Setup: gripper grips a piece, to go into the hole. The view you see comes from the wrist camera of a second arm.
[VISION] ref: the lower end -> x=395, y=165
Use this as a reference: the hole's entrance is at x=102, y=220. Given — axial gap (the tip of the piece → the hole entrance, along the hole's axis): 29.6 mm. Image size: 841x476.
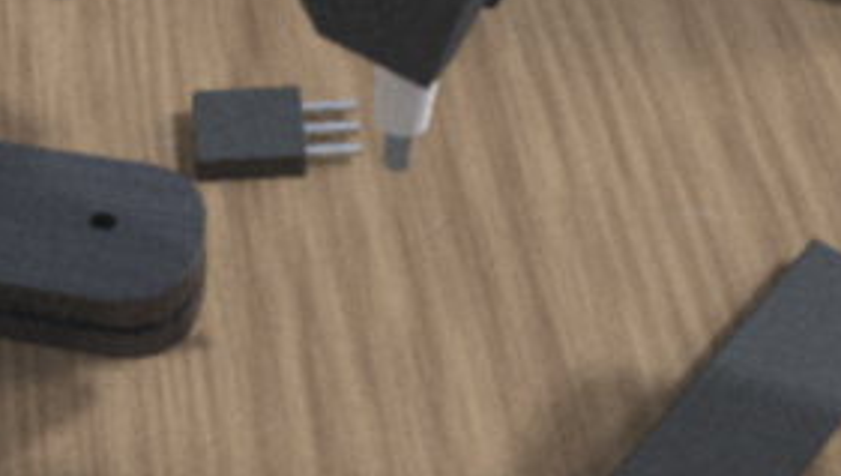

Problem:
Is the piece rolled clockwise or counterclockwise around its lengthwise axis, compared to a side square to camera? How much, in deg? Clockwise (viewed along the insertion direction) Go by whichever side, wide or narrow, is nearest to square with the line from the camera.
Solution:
Hard to tell from this view: probably between 21° clockwise and 13° counterclockwise. A closer look or another angle would help.

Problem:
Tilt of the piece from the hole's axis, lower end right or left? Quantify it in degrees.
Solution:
right, 1°

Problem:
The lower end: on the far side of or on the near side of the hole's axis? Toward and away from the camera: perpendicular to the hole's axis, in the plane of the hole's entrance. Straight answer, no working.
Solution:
near side

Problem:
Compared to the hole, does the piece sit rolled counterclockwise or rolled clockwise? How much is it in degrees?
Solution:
Can't tell exactly from this view: somewhere between 6° clockwise and 29° counterclockwise. I'd look again from closer, or from another side.

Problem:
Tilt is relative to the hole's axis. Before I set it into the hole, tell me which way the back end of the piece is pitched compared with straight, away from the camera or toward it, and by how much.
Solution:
Toward the camera by 3°

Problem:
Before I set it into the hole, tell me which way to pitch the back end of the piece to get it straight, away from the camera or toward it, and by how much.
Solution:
Away from the camera by 3°

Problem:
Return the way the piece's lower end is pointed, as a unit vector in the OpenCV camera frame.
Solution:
[0.06, 0.48, 0.87]

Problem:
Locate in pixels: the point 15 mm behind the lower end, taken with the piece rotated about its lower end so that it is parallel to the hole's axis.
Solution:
x=404, y=92

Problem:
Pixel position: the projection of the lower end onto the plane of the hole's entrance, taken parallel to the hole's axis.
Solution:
x=380, y=289
